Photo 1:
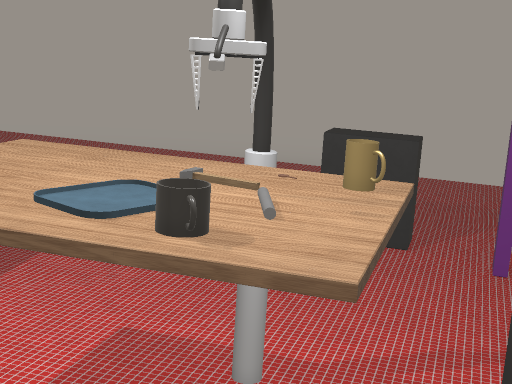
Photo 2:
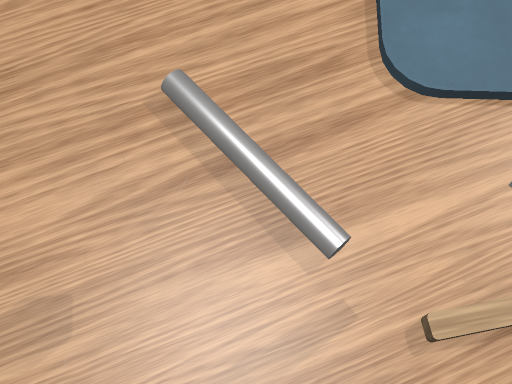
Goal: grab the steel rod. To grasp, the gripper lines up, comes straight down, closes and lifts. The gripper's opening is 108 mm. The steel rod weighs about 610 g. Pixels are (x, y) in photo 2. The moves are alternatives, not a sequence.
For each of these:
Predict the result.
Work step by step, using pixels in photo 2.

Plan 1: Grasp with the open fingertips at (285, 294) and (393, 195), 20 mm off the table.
Way in: clear.
The fingers overlap it by 3 mm from their tips.
They meet a corner or a slope.
That's too steep for friction to hold.
Answer: It slips out of the fingers as they lift.

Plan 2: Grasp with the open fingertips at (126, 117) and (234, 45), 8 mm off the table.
Way in: clear.
The fingers overlap it by 15 mm from their tips.
Width at the pads: 22 mm
Once gripped, the pads press on it head-on.
Weight: about 610 g
Center of mass: (251, 159), 91 mm horizontally from the middle of where it's gripped
That's more twist than the pads can resist.
Answer: It swings in the fingers, since they grip too far from its center of mass.
